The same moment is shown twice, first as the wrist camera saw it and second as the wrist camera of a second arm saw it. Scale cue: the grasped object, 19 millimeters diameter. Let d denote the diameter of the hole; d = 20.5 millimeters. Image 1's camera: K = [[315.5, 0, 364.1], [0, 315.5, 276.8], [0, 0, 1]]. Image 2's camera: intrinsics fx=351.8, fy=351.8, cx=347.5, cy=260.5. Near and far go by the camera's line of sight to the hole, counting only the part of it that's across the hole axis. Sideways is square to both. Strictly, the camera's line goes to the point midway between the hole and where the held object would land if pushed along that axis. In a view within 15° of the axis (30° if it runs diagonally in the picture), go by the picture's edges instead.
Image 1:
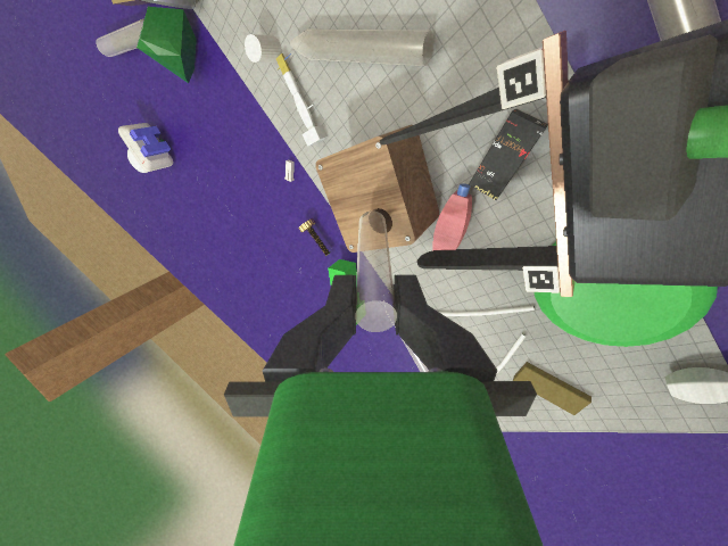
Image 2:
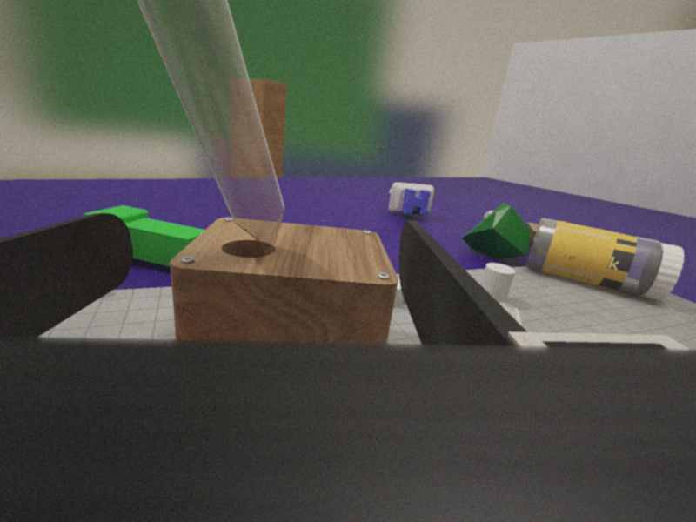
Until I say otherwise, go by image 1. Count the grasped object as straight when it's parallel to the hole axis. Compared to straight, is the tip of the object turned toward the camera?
No
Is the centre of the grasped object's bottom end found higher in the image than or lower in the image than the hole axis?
higher
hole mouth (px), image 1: (380, 221)
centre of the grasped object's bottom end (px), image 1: (371, 213)
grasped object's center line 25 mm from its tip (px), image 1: (372, 228)
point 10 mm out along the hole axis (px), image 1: (373, 226)
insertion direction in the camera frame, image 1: [0.51, -0.49, 0.71]
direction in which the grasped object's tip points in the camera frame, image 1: [0.00, -0.57, 0.82]
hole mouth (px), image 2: (248, 248)
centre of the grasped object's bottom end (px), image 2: (269, 243)
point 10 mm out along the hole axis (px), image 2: (249, 223)
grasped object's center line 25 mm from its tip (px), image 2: (252, 194)
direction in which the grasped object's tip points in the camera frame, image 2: [0.07, 0.65, 0.76]
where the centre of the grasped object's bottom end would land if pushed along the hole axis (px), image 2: (269, 246)
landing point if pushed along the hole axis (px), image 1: (372, 213)
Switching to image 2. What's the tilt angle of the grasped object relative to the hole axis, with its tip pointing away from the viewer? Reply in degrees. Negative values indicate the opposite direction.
26
